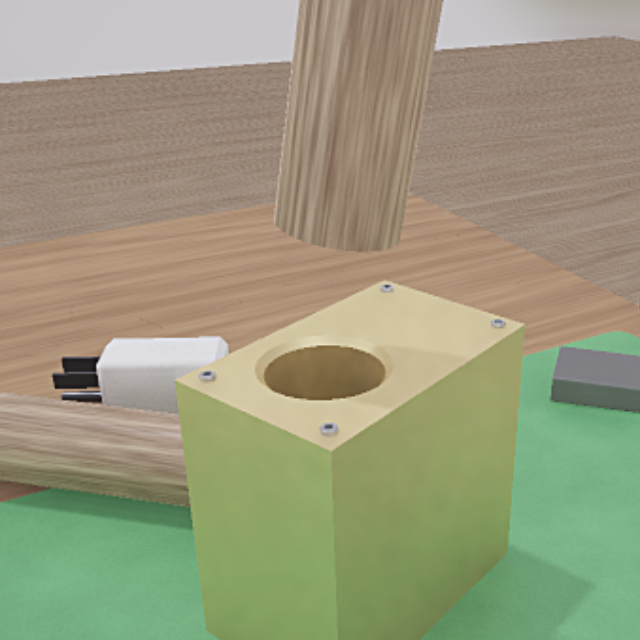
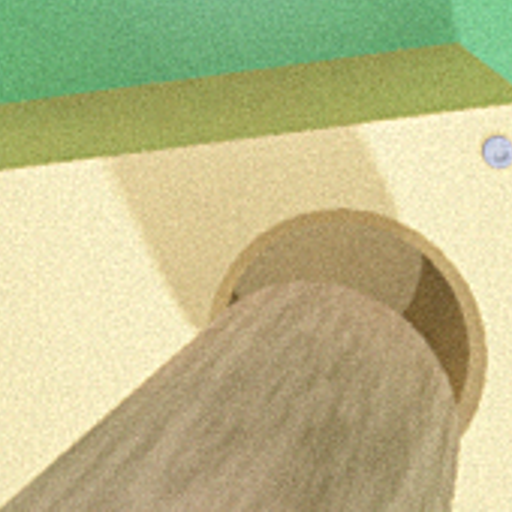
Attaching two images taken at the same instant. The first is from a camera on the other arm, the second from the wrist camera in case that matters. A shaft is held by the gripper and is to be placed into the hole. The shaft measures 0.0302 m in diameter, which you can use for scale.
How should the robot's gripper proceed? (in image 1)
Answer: Tilt the shaft's rear end 9.6 degrees to the left, pivoting on its leading end. Shift the shaft 4.3 mm to the left and 3.0 mm nearer to the camera. Then guide it straight in.
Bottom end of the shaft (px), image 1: [337, 228]
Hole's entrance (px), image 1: [324, 365]
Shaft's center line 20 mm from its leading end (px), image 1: [350, 145]
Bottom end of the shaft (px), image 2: [315, 427]
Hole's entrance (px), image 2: [345, 349]
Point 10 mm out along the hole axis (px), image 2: [350, 370]
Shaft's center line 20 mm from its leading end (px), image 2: [294, 465]
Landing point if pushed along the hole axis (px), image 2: [303, 345]
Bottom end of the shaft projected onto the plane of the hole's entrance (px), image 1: [341, 359]

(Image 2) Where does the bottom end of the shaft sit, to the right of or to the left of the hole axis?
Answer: Left

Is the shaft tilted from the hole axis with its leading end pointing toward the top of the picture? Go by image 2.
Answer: No
